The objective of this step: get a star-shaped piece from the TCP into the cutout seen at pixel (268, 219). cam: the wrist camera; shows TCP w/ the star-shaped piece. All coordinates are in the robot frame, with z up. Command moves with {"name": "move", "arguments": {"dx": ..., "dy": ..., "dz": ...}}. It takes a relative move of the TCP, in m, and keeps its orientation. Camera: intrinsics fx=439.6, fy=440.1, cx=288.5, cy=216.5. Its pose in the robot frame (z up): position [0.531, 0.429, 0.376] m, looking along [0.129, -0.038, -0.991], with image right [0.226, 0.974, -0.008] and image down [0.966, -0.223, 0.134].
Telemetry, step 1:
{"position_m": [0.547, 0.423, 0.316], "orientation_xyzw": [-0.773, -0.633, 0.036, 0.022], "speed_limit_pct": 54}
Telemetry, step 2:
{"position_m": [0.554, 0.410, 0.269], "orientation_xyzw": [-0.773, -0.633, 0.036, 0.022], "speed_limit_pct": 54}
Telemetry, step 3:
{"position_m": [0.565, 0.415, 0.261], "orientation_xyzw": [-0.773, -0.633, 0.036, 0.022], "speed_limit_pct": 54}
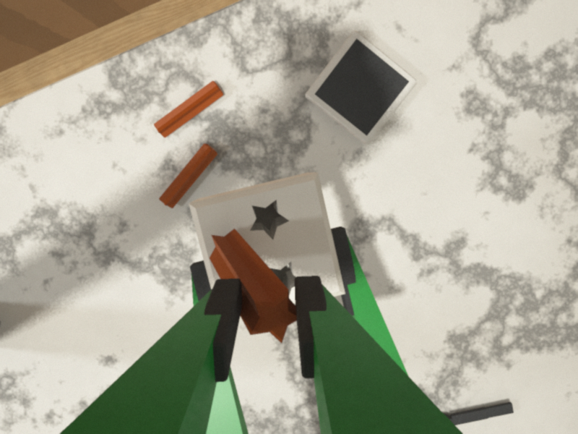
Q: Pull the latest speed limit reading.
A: 54%
